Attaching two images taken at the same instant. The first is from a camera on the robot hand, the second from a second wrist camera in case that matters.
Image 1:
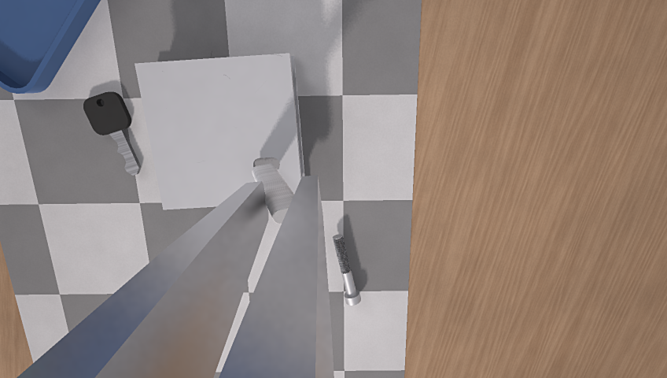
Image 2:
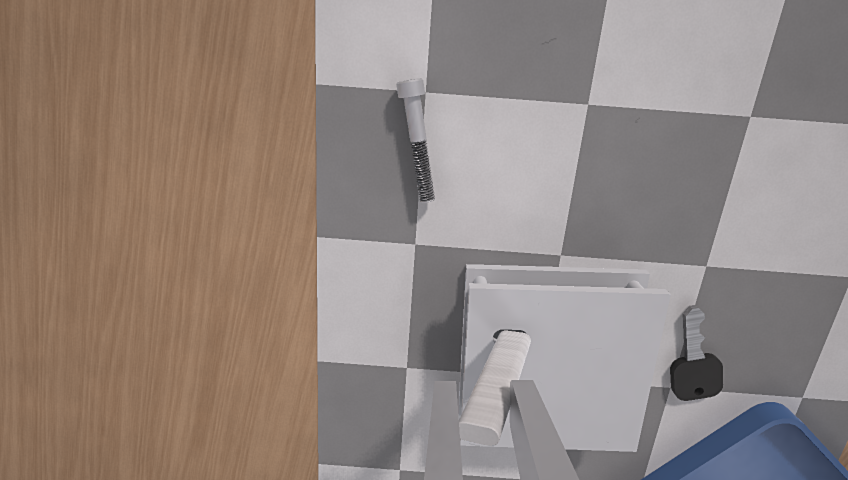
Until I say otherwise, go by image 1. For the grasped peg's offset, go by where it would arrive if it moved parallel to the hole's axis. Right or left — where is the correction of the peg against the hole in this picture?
Right

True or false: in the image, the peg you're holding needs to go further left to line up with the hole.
False

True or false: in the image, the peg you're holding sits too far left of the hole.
True

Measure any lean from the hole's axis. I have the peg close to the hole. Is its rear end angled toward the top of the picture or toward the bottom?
Bottom

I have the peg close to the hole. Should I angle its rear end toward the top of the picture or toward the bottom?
Top

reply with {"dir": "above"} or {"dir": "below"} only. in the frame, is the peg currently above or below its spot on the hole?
{"dir": "below"}

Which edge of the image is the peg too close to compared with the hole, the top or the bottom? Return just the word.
bottom

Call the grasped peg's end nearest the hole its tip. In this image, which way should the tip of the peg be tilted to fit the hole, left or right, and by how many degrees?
Right, 19 degrees

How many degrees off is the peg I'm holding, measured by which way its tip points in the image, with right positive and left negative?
-19°
